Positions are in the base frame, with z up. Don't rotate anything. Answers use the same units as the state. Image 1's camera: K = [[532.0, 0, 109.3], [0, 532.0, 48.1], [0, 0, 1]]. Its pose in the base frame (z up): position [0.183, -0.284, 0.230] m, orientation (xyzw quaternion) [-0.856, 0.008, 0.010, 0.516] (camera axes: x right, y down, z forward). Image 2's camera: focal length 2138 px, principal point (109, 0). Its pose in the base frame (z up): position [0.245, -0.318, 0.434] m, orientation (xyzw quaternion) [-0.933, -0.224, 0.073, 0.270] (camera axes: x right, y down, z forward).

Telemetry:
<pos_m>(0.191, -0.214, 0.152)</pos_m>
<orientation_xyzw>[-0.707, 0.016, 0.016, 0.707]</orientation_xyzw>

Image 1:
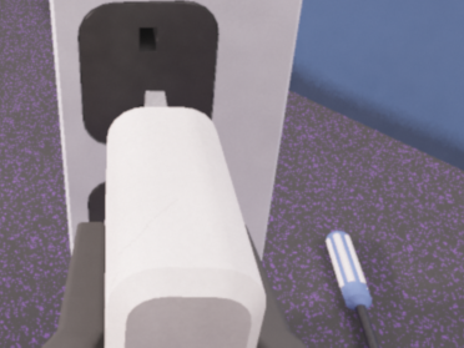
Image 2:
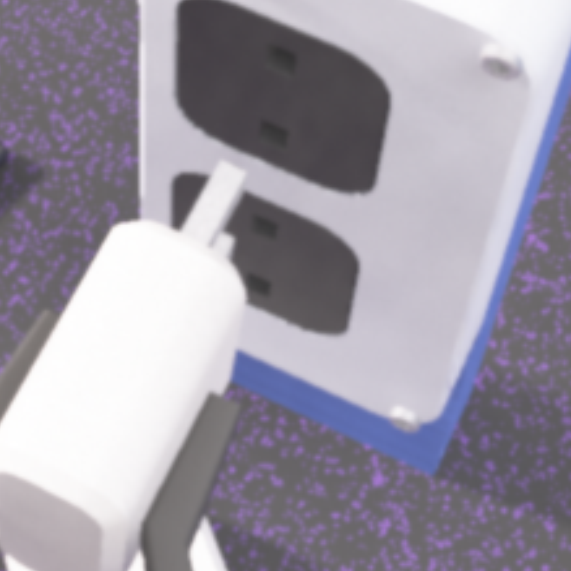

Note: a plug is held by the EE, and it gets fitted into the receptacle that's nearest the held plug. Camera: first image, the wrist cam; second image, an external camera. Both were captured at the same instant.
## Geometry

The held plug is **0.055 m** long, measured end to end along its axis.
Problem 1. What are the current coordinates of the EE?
(0.191, -0.214, 0.152)
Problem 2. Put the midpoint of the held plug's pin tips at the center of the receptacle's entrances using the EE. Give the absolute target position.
(0.191, -0.198, 0.159)
